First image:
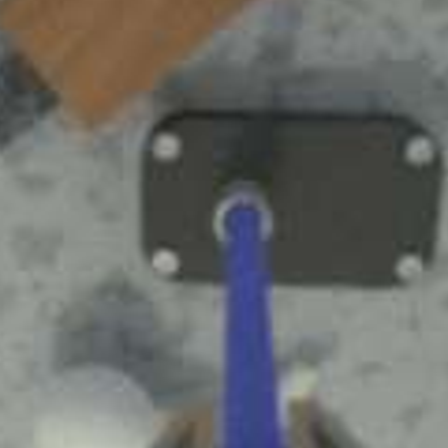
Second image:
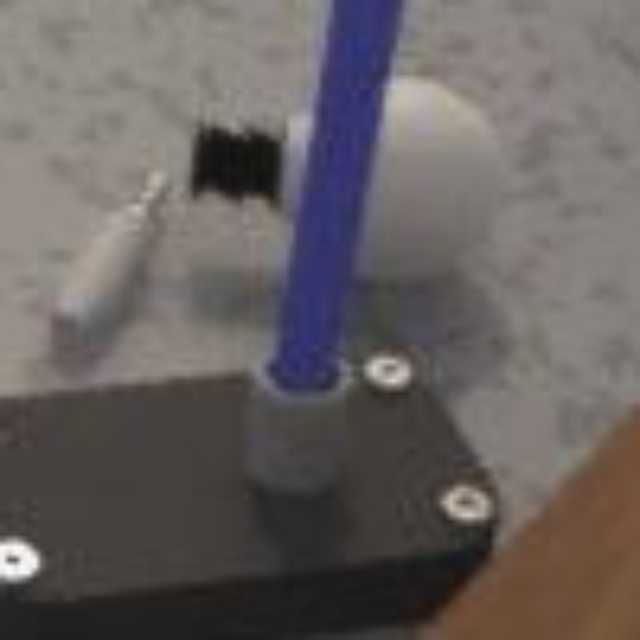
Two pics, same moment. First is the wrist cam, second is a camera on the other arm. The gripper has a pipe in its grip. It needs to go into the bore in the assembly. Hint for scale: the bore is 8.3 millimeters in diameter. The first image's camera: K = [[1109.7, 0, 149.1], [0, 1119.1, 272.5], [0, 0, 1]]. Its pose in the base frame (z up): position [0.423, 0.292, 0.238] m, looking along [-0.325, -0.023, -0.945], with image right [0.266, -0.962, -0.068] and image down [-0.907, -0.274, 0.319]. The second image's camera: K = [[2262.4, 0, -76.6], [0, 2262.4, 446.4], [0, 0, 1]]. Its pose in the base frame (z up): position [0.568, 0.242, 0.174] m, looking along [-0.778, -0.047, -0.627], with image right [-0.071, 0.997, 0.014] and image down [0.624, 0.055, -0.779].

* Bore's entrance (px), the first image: (242, 222)
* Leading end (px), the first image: (244, 222)
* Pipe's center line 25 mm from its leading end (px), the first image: (245, 255)
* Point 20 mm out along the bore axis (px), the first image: (244, 253)
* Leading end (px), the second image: (302, 370)
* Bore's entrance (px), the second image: (304, 372)
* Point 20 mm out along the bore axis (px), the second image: (326, 220)
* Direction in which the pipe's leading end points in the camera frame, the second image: [-0.03, 0.75, 0.66]
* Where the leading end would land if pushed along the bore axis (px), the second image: (302, 372)
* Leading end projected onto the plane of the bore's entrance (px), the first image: (244, 222)
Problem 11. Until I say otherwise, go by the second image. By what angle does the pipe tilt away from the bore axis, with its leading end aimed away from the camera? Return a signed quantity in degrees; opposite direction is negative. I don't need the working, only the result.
2
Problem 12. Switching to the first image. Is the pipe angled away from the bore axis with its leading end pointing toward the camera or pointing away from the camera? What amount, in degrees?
Away, 2°
